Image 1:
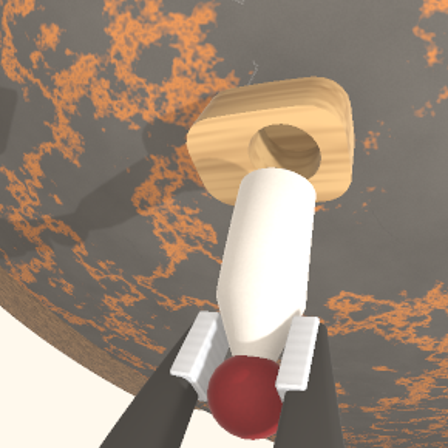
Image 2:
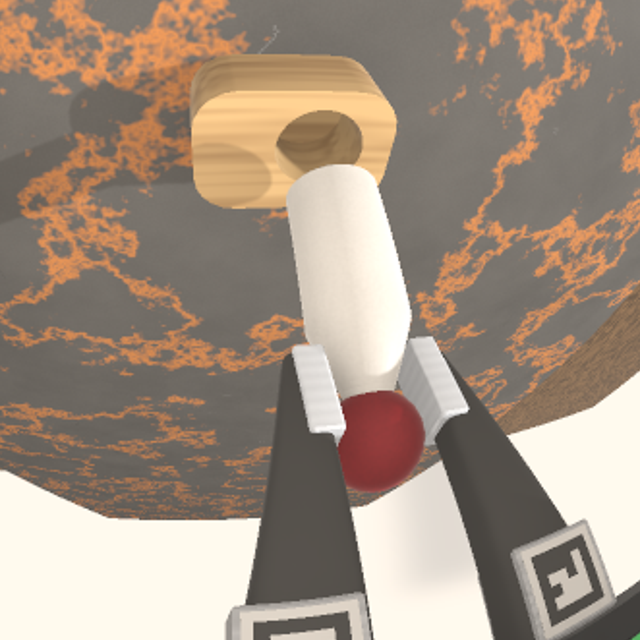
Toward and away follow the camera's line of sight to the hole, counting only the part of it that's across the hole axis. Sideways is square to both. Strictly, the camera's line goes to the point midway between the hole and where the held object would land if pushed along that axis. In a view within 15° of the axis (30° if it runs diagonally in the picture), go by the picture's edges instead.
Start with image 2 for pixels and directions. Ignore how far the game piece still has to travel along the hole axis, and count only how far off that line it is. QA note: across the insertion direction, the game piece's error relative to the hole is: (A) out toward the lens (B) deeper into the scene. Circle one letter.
B
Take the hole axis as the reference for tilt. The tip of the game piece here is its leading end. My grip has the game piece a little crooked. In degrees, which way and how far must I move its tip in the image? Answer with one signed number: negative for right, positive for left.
4°
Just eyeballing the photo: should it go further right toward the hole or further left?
It should go further right.
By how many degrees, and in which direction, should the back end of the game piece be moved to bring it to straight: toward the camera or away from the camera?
10°, toward the camera
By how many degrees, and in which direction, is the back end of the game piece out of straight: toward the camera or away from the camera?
10°, away from the camera
